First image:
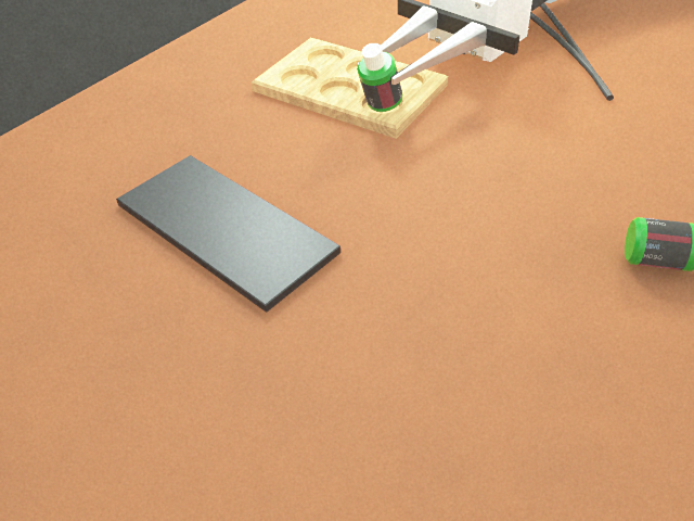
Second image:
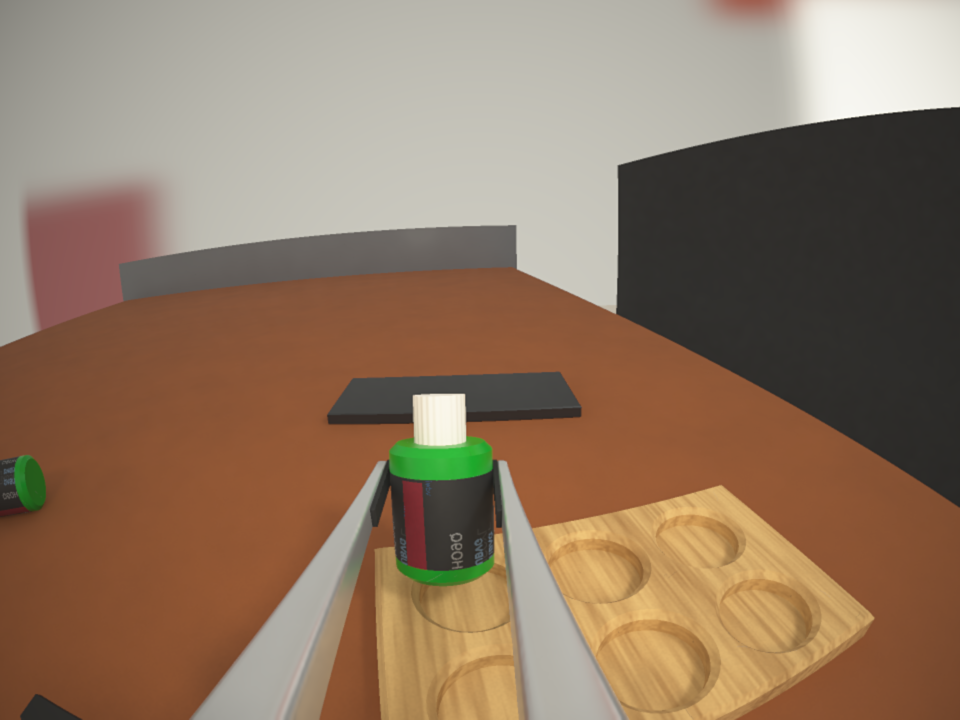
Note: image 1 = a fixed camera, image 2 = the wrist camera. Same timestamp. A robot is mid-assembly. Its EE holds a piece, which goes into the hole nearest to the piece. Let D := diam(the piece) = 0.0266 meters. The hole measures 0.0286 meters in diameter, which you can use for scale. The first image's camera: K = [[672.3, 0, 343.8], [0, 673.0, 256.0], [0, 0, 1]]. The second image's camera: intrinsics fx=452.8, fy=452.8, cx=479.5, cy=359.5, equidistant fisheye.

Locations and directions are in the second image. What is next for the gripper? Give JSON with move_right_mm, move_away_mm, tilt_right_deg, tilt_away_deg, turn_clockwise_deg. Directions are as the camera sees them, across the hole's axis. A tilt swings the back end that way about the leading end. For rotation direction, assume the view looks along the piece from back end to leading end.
{"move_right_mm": 6.4, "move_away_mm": -3.4, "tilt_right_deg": -2, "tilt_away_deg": -19, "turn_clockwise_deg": 0}
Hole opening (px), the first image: (381, 101)
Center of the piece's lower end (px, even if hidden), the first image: (385, 99)
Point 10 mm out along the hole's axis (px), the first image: (381, 89)
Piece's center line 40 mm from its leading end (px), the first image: (373, 58)
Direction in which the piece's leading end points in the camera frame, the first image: [0.25, 0.50, 0.83]
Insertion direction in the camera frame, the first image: [0.03, 0.71, 0.71]
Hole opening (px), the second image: (470, 587)
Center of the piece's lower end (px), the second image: (445, 568)
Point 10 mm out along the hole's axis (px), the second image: (469, 561)
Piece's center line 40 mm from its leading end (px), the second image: (439, 424)
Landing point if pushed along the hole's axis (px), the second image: (446, 580)
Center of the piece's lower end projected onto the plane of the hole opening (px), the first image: (385, 106)
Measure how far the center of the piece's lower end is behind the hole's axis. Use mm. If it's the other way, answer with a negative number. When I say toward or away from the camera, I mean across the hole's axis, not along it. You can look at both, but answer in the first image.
-6.5
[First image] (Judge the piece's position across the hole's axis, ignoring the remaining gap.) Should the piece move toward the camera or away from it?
away
